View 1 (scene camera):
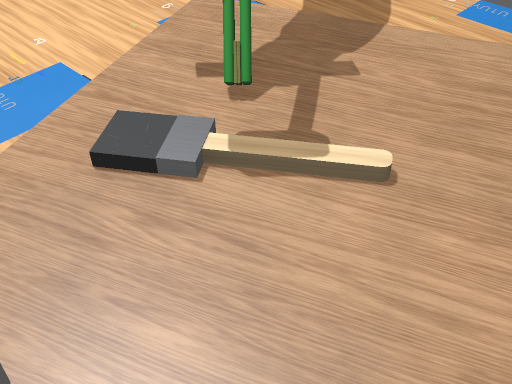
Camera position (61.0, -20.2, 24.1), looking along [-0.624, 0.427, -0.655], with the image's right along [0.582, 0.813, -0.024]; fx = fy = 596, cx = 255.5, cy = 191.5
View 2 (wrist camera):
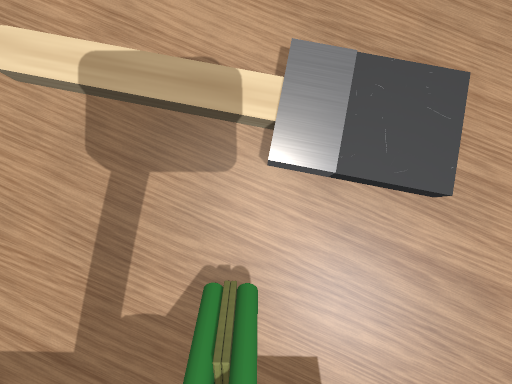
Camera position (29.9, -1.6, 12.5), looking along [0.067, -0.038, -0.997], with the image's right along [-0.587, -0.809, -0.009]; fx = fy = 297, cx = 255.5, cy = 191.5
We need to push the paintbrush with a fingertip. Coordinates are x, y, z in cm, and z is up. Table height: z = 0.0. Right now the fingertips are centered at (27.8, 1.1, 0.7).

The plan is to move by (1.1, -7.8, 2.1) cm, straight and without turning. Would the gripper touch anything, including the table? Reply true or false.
false

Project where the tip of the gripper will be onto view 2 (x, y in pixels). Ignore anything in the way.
(400, 145)

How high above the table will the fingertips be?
2.8 cm
